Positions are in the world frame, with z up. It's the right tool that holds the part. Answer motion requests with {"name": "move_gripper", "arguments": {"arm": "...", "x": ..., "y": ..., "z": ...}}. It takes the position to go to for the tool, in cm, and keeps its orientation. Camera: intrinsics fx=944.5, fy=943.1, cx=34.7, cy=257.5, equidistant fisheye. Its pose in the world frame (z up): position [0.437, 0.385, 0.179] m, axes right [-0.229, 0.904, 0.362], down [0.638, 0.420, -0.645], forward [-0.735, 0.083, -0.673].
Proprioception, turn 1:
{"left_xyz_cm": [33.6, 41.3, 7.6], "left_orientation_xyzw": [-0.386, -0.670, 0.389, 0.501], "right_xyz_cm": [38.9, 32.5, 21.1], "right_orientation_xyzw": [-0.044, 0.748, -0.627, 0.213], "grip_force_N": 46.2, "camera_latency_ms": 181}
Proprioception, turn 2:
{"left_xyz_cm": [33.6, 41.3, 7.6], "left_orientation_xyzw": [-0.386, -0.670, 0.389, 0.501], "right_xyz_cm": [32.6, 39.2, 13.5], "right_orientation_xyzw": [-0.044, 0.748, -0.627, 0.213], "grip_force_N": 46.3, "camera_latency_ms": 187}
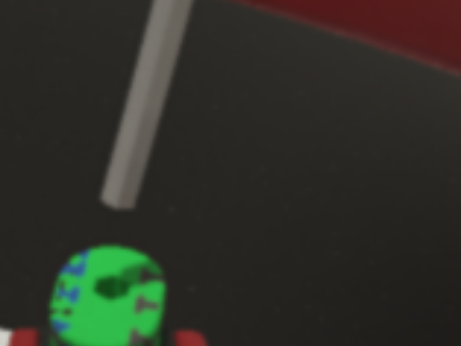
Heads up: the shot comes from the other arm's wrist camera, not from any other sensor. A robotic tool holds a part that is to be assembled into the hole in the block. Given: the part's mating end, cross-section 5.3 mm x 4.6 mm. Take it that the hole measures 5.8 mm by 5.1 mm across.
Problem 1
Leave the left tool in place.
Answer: {"name": "move_gripper", "arguments": {"arm": "left", "x": 33.6, "y": 41.3, "z": 7.6}}
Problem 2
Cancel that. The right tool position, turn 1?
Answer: [38.9, 32.5, 21.1]
